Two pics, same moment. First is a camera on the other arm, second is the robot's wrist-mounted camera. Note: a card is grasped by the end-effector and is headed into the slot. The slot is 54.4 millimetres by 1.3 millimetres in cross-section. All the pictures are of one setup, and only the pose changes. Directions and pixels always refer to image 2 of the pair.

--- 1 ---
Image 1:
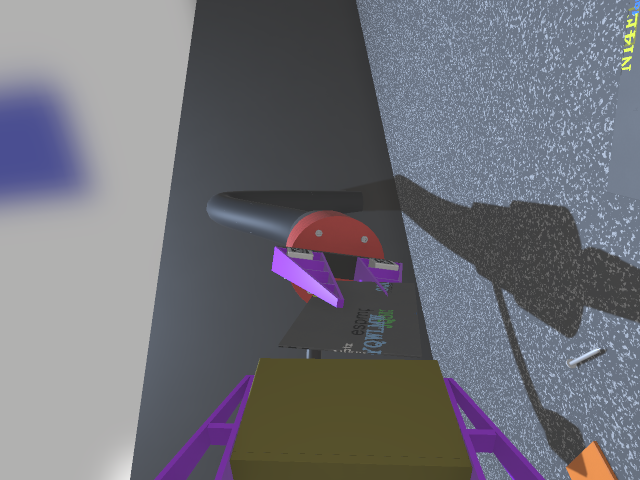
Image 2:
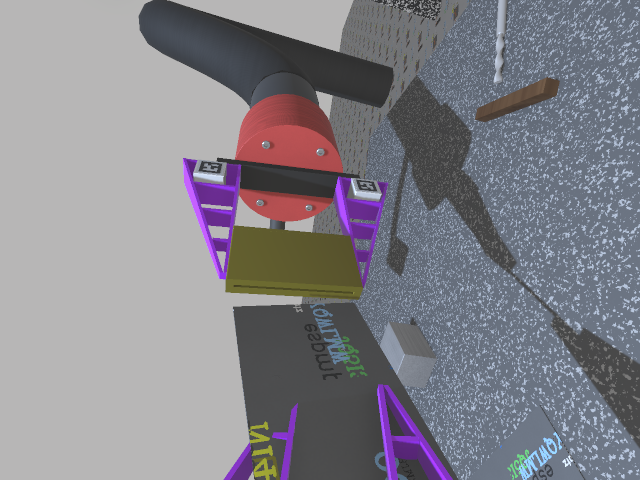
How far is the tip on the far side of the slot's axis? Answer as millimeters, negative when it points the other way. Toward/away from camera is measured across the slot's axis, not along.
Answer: 0
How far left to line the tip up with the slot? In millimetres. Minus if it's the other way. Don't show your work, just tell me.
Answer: 0
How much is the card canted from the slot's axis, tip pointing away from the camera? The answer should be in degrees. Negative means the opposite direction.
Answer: 11
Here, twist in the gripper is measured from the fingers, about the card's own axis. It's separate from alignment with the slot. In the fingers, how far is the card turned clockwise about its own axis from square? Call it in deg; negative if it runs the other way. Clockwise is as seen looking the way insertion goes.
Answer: 11
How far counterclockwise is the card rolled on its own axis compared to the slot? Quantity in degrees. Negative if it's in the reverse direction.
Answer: -1

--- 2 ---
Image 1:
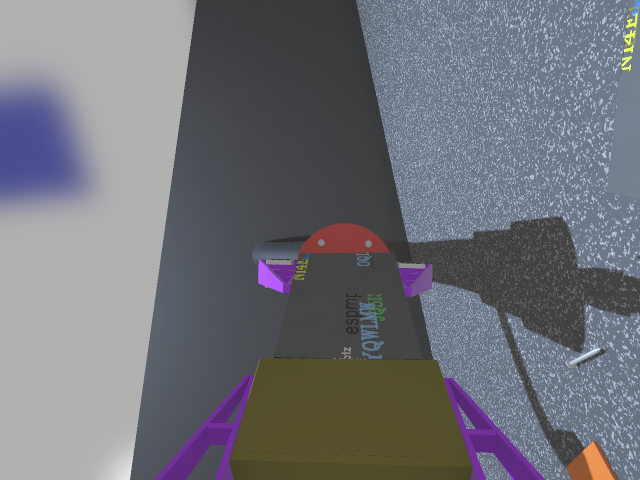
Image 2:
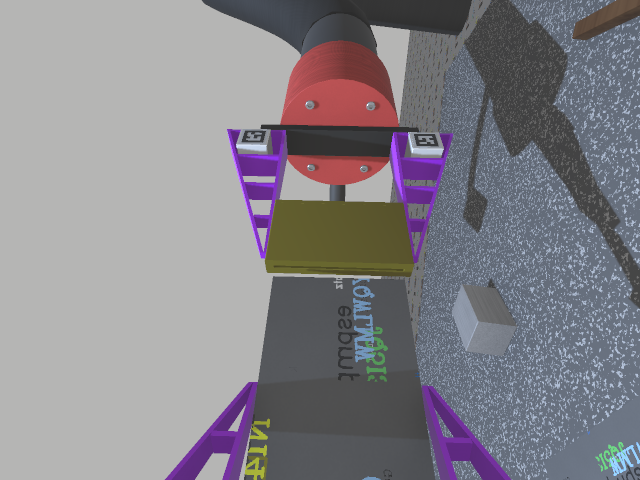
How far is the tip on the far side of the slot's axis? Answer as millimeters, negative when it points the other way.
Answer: 0
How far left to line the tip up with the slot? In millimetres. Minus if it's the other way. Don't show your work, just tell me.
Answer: 0
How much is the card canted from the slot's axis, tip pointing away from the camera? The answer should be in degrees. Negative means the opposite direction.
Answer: 0
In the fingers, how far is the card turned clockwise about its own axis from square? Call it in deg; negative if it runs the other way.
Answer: 2
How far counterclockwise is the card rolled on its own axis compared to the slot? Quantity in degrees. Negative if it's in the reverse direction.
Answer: 0

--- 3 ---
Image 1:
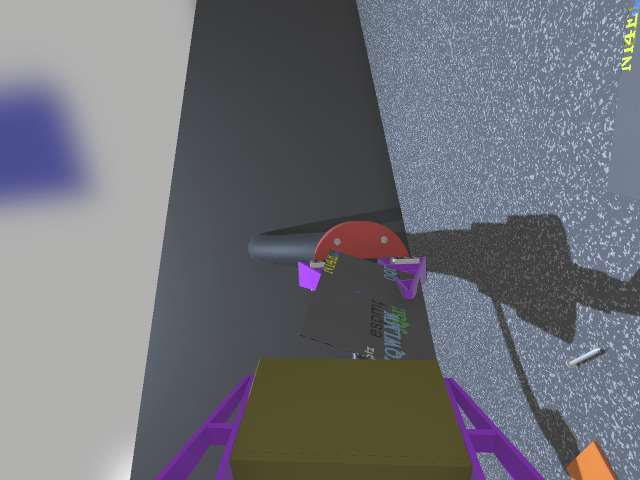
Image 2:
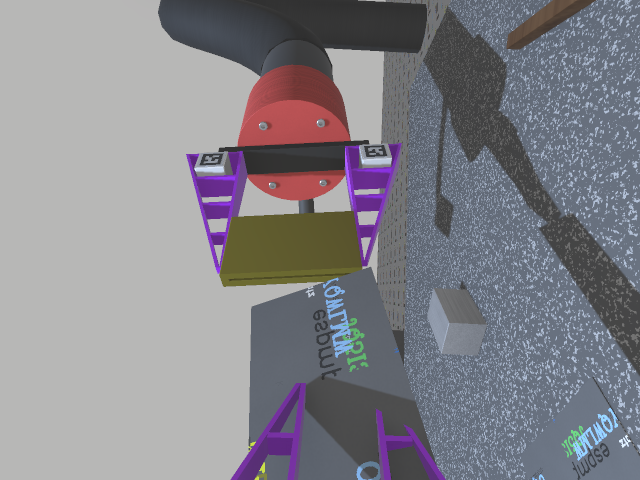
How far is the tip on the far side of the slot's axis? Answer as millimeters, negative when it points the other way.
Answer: -2
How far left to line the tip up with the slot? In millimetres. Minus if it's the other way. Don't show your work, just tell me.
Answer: 8
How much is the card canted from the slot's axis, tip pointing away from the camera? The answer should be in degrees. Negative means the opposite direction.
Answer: 4
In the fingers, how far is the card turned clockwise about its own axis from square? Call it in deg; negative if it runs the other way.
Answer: -17
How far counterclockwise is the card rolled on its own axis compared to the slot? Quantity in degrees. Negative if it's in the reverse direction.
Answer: 17
